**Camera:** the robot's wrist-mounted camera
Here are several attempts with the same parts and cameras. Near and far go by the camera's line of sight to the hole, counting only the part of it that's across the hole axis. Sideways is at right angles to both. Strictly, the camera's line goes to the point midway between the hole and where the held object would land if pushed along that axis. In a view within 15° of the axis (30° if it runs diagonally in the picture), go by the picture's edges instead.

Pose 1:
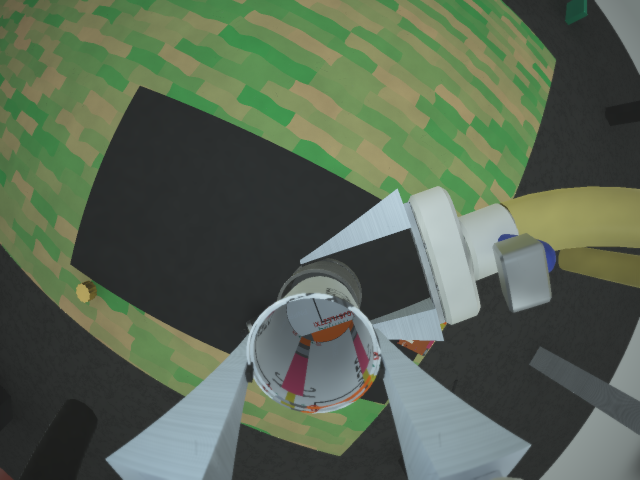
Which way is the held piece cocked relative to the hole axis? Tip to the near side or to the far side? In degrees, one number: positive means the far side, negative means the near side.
8

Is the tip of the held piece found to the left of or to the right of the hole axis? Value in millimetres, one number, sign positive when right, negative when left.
2

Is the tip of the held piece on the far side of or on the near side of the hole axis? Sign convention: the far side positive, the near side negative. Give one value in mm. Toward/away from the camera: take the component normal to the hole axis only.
-4

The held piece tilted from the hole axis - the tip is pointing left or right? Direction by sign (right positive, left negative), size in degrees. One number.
-4
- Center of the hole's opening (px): x=316, y=310
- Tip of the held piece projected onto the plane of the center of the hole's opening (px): x=321, y=306
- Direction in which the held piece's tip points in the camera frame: [0.04, 0.00, 1.00]

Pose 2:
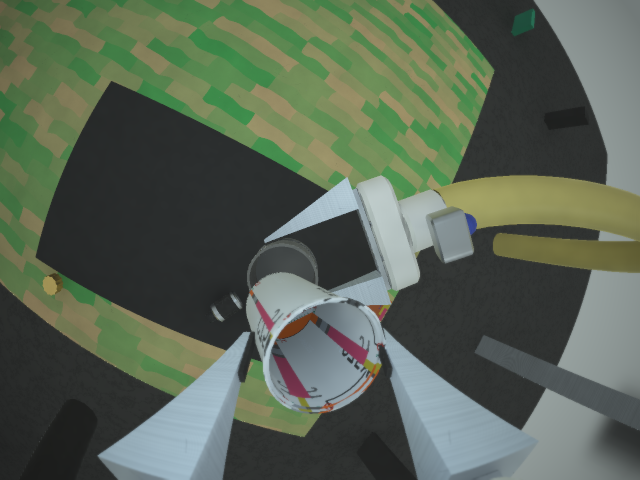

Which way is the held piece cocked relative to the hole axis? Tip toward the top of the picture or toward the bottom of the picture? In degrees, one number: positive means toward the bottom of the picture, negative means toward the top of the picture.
1

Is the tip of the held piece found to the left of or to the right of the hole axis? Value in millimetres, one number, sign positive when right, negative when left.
2

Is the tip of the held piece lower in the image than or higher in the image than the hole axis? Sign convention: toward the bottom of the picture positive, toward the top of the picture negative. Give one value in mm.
8

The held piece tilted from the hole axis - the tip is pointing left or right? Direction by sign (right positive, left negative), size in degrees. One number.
-19
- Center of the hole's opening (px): x=282, y=279
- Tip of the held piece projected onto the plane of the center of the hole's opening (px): x=285, y=288
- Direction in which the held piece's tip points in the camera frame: [-0.38, -0.07, 0.92]

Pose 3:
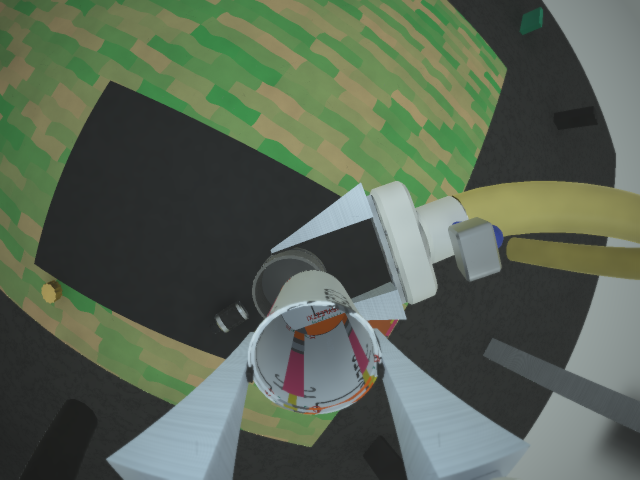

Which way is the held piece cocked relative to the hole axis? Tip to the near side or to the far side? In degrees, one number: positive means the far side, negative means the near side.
0

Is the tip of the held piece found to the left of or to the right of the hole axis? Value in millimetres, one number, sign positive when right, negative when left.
18

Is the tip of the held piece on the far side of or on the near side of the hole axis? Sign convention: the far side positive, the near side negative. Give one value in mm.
-2

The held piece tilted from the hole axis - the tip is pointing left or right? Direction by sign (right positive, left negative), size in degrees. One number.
0
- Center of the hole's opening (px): x=290, y=294
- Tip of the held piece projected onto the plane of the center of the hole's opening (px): x=312, y=293
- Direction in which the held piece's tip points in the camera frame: [-0.03, -0.09, 1.00]

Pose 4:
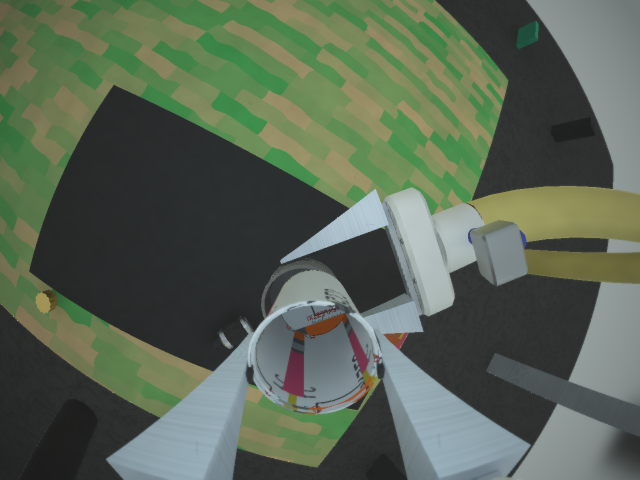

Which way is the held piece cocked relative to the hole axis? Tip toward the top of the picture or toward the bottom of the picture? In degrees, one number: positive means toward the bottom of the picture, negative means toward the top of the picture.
-4

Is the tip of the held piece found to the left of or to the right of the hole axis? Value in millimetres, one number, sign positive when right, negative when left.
8

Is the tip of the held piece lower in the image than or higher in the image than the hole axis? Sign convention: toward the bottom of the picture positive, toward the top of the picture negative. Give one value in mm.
-5

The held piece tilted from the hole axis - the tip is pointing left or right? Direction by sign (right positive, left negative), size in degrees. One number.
0
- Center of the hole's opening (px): x=302, y=306
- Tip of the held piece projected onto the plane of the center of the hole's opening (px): x=312, y=300
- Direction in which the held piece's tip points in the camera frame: [-0.03, -0.09, 1.00]

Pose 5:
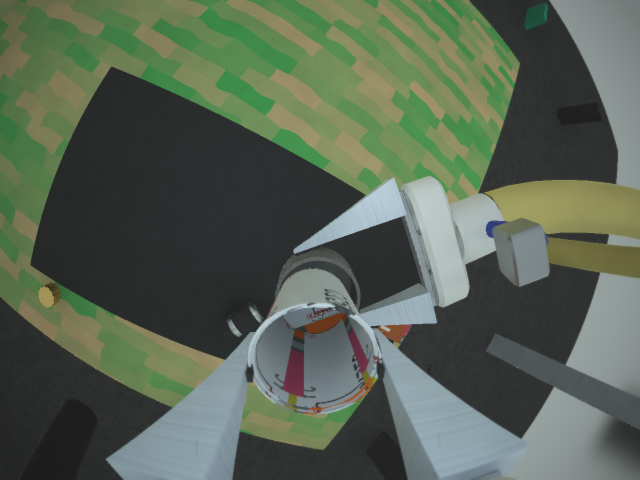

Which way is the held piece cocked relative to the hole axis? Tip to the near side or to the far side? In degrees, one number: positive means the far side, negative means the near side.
0

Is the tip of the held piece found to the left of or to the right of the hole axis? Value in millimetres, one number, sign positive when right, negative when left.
-4

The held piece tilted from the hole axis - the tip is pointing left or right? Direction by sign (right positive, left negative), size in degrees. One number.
0
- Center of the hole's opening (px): x=317, y=299
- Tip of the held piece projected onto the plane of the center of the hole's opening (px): x=312, y=299
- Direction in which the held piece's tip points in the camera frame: [-0.03, -0.11, 0.99]

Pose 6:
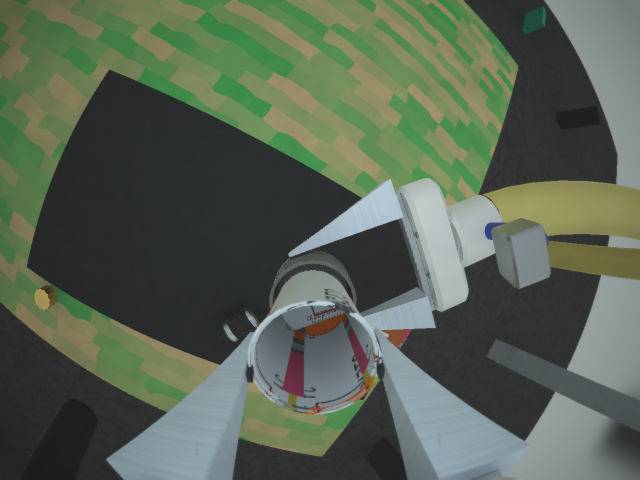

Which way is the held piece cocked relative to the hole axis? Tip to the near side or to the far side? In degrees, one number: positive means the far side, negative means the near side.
0

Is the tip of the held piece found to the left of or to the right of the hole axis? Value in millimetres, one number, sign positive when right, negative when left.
0

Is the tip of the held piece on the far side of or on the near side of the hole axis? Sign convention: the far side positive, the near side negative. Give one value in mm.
0

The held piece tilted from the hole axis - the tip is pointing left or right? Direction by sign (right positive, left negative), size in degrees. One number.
0
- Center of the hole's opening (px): x=312, y=303
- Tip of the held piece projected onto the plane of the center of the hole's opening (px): x=312, y=303
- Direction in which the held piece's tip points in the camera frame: [-0.03, -0.09, 1.00]
